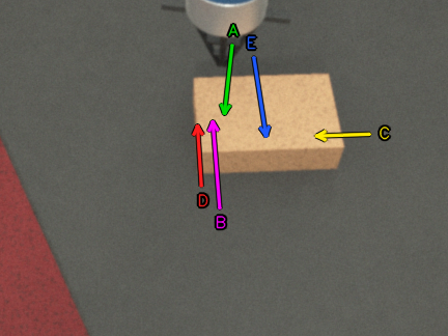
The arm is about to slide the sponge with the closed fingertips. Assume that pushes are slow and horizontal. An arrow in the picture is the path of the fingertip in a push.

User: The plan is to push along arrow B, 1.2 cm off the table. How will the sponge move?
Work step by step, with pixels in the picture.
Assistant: The push goes from (219, 208) to (212, 121).
In the picture, it goes mostly up.
The center of mass is at (264, 122).
The push's line passes left of the center of mass.
Pushing up, left of the center of mass, turns it clockwise.
Answer: It slides, and turns clockwise by about 30° (seen from above).
